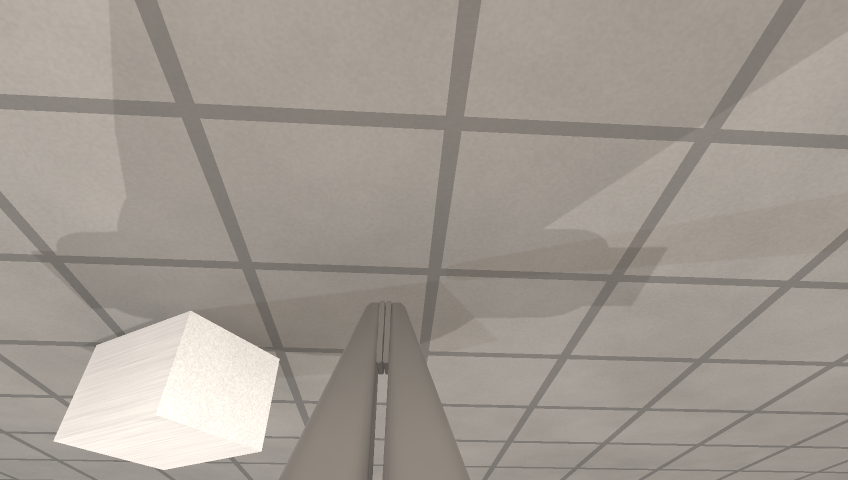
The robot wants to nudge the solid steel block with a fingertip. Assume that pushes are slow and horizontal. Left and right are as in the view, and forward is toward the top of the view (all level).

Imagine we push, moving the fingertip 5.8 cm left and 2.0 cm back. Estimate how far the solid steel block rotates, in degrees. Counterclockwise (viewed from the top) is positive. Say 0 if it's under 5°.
27
